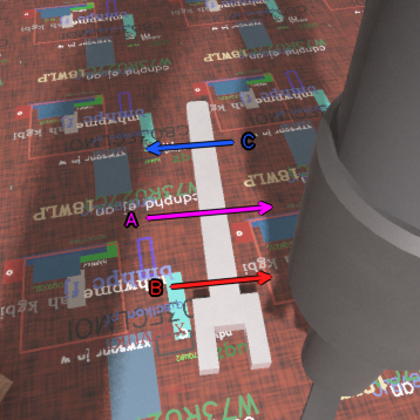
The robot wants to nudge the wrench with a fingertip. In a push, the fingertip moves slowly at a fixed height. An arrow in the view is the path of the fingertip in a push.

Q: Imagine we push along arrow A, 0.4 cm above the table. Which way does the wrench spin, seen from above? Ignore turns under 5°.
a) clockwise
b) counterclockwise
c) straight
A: a
